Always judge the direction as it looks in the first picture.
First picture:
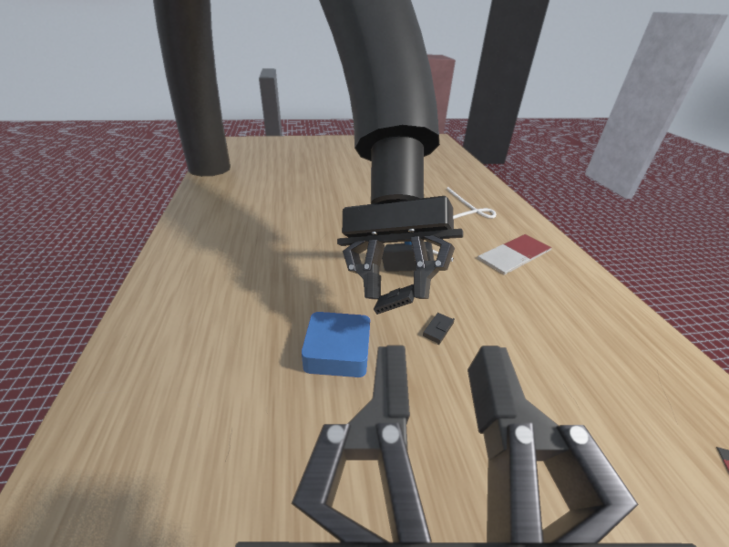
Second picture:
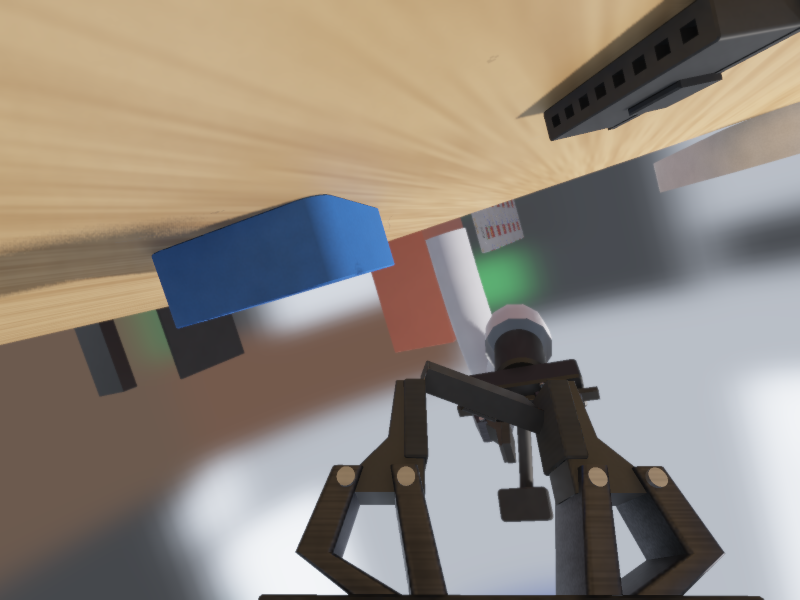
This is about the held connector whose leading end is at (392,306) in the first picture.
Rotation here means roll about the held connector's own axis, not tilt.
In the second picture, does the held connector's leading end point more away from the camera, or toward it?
away
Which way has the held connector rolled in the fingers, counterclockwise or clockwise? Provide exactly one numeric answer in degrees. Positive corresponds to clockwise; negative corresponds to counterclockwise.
-20
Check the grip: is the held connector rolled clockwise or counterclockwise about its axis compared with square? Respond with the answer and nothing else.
counterclockwise
